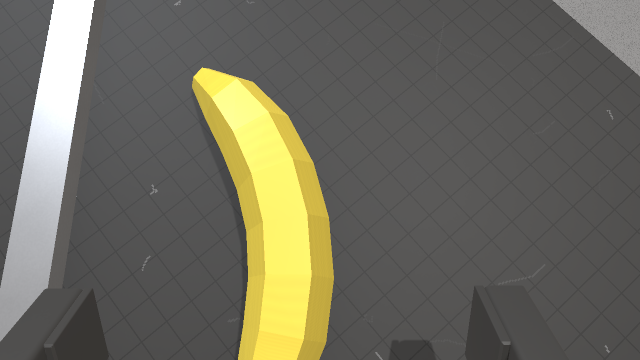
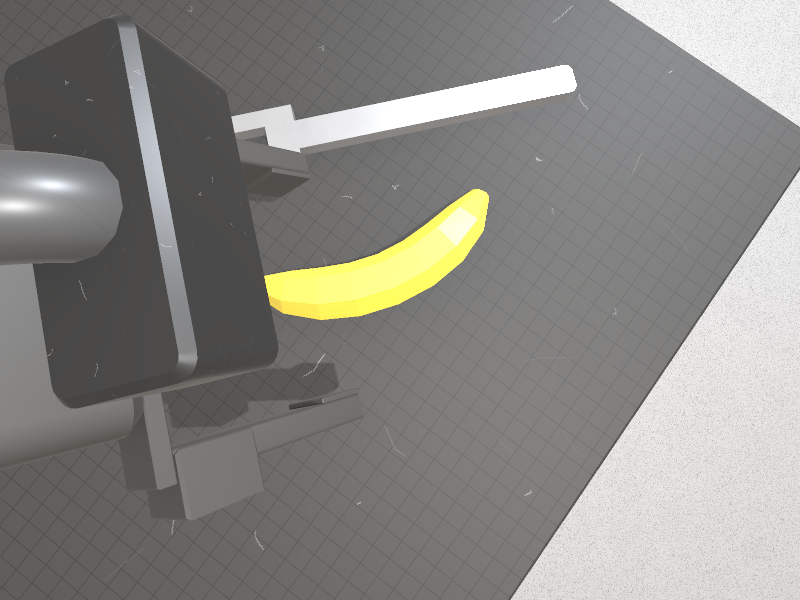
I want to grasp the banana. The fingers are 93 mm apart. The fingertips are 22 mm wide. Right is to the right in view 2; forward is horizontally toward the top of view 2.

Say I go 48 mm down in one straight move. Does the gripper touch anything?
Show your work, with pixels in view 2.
Path of the gripper's tip: (317, 287) to (332, 300)
Height above the table: 47 mm to -1 mm
After 41 mm, a finger hits the table at (336, 392).
Answer: Yes
